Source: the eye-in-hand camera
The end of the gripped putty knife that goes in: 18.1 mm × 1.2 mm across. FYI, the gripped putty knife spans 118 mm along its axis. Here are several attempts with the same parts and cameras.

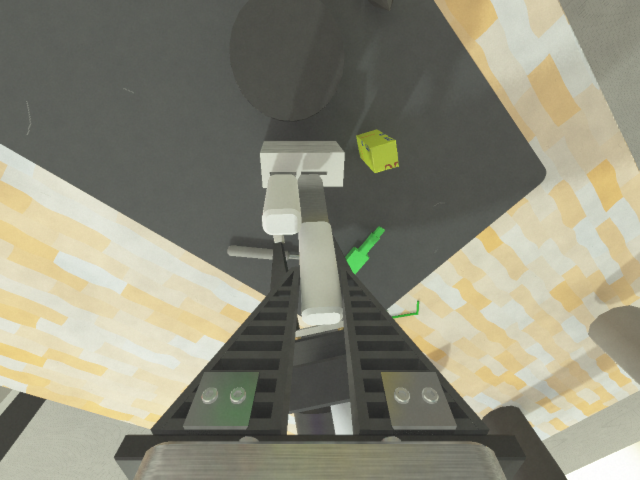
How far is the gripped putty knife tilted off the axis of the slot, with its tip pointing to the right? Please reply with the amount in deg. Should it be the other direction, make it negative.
5
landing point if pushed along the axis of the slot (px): x=309, y=173
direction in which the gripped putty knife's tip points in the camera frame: [-0.08, -0.71, 0.70]

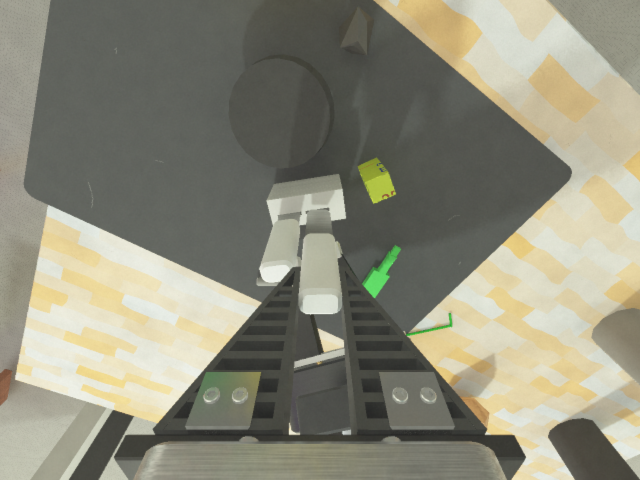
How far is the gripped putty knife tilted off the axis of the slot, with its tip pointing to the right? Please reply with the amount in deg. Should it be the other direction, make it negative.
0
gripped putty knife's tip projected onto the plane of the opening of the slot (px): x=318, y=208
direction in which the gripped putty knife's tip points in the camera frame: [-0.01, -0.44, 0.90]

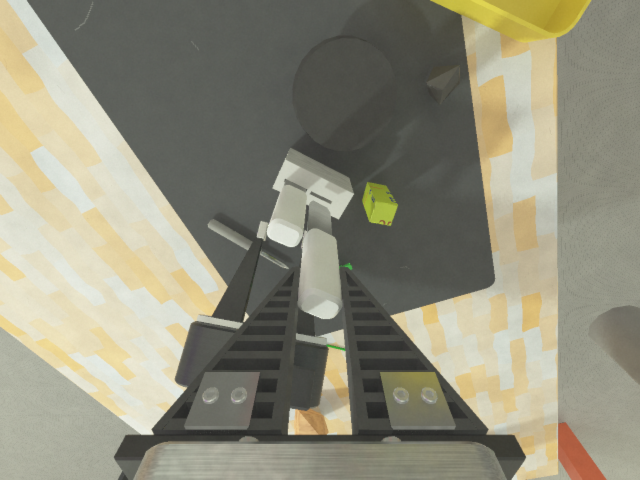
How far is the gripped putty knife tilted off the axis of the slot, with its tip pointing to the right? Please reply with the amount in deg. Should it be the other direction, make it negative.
0
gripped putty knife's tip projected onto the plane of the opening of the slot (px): x=319, y=199
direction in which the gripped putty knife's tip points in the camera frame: [0.00, -0.49, 0.87]

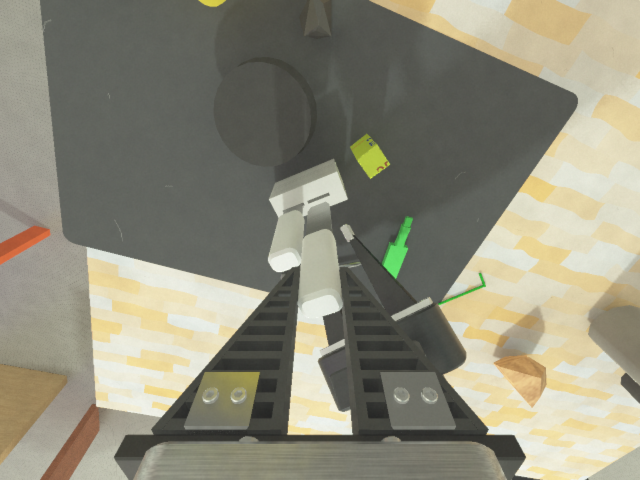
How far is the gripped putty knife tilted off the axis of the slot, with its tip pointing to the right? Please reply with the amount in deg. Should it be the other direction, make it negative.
0
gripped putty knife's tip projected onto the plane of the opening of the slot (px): x=318, y=198
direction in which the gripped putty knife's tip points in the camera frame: [-0.01, -0.49, 0.87]

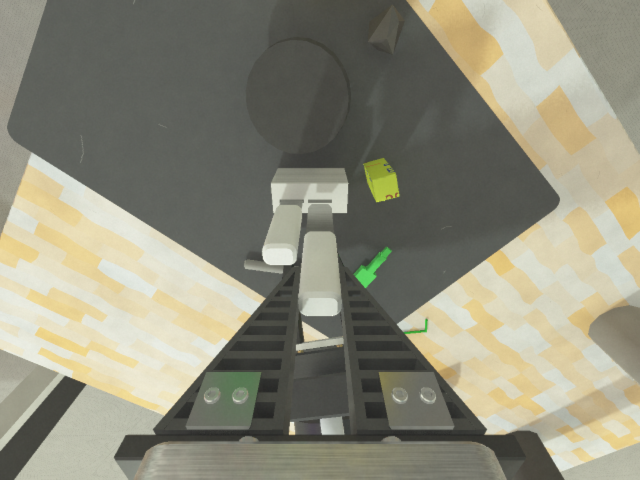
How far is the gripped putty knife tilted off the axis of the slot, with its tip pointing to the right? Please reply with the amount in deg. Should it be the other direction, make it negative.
0
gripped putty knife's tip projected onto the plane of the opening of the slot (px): x=319, y=201
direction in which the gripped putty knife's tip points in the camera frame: [0.00, -0.49, 0.87]

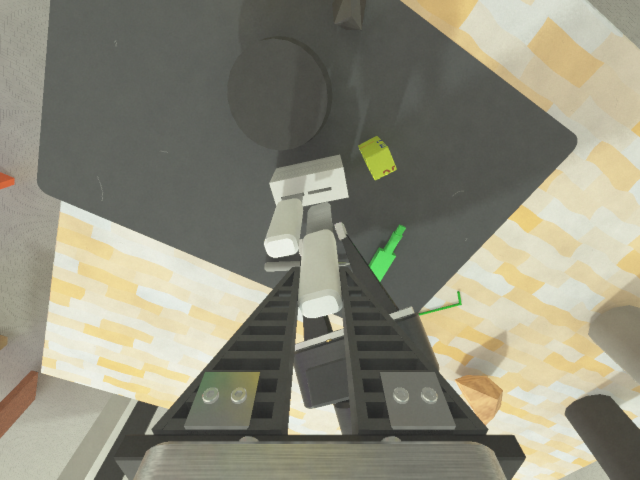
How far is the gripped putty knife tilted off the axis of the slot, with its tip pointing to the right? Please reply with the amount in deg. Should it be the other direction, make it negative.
0
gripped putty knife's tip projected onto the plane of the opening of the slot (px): x=319, y=198
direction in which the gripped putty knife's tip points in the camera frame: [-0.01, -0.49, 0.87]

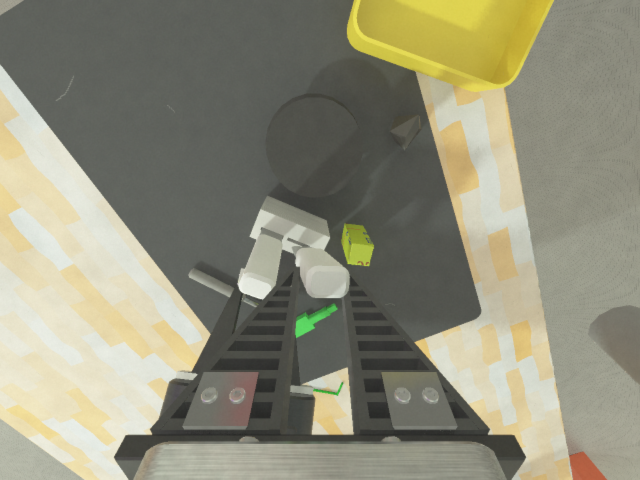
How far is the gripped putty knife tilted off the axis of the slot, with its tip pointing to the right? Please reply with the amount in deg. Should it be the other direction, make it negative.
-6
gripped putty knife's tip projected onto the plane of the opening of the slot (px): x=301, y=245
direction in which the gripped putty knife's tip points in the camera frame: [-0.16, -0.11, 0.98]

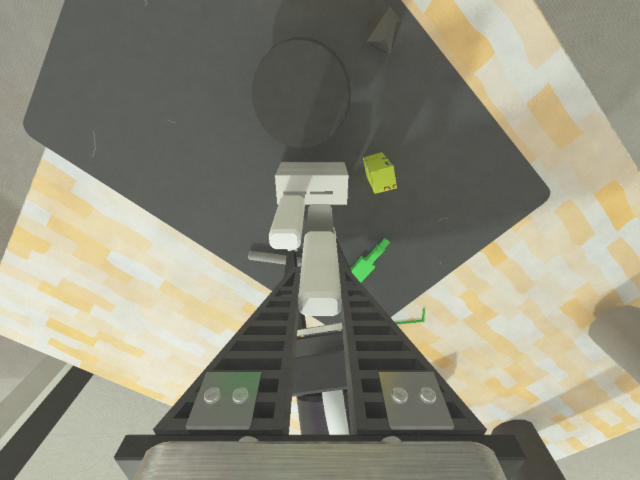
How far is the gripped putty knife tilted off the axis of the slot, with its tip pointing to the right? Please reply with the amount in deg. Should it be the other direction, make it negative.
0
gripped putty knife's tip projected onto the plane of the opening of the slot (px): x=319, y=194
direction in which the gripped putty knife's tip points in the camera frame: [0.00, -0.49, 0.87]
